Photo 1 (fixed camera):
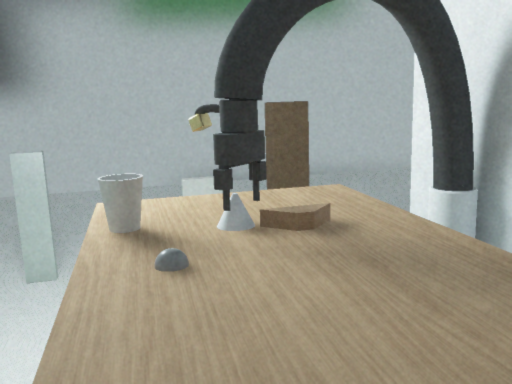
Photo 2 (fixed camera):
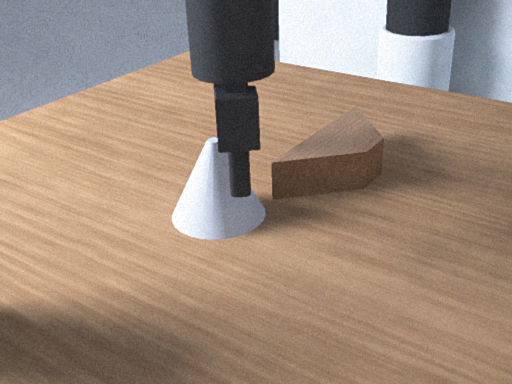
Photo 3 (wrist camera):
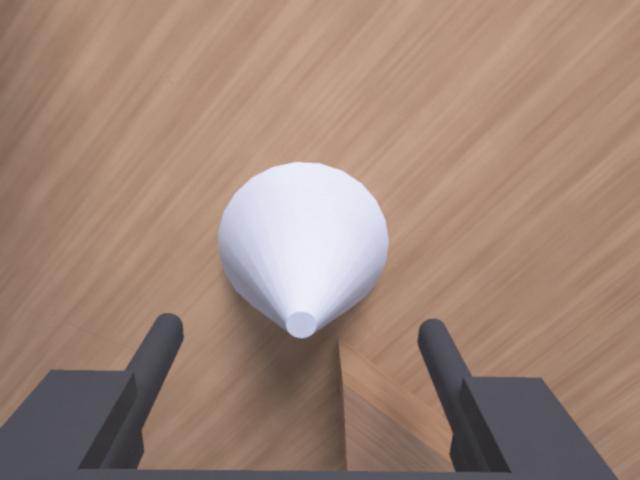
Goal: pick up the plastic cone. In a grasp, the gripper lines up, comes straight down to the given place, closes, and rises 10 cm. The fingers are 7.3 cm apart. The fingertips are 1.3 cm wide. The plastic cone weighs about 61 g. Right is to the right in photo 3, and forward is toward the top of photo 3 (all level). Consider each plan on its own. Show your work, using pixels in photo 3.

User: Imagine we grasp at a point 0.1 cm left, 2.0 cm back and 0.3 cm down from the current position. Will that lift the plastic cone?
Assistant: Open fingertips: (188, 377) and (407, 381)
Their height above the table: 3.3 cm
Way in: clear.
Between the pads: nothing. They close 1.3 cm to the side of it.
Answer: No.

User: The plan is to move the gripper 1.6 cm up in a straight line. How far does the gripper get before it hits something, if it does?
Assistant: Path of the gripper's tip: (301, 332) to (300, 362)
Height above the table: 3.7 cm to 5.2 cm
Nothing is in the way.
Answer: All the way

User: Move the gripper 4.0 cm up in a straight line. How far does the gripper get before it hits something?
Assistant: Path of the gripper's tip: (301, 332) to (299, 426)
Height above the table: 3.7 cm to 7.6 cm
Nothing is in the way.
Answer: All the way
